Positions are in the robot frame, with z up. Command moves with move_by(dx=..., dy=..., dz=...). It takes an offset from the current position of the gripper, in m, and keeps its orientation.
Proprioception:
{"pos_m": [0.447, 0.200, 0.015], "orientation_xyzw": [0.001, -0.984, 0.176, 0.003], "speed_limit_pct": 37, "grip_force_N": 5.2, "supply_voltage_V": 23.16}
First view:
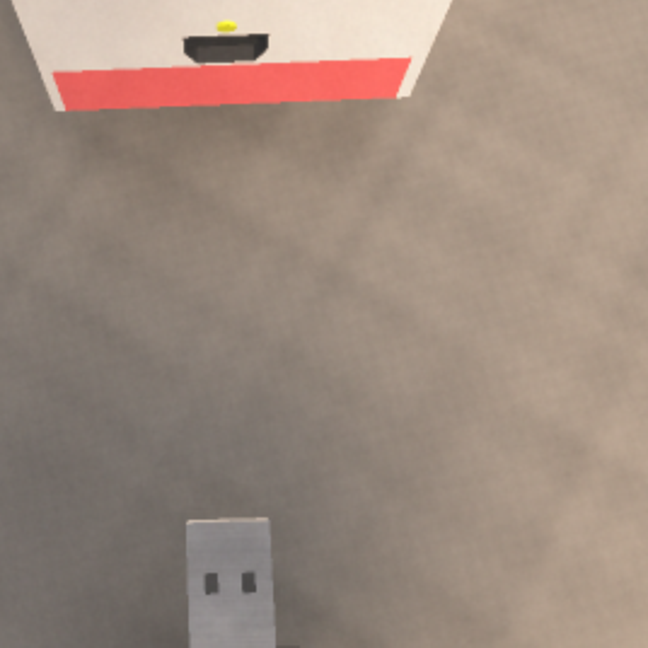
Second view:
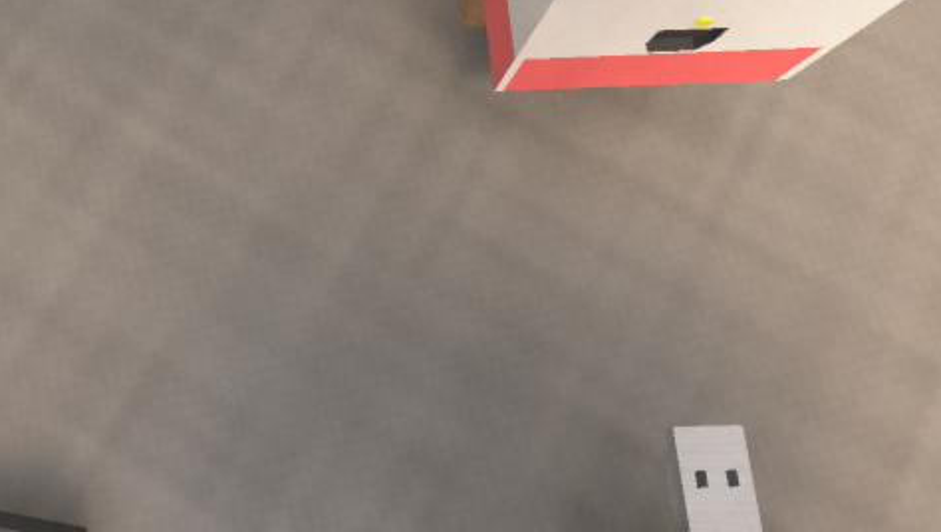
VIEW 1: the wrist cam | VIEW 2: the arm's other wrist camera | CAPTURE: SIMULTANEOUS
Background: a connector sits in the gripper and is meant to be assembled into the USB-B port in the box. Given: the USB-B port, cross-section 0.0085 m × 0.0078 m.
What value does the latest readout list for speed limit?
37%

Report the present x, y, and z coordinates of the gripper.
[0.447, 0.200, 0.015]
